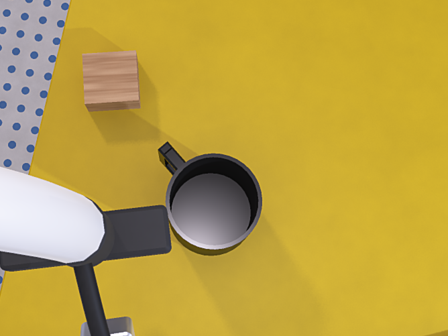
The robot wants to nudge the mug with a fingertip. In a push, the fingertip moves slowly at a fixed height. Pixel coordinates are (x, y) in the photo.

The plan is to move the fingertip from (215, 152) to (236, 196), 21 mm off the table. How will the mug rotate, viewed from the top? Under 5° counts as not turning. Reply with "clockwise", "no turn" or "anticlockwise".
clockwise

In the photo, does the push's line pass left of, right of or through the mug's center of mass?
Right of it

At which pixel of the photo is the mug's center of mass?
(207, 203)

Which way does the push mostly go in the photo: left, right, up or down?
down
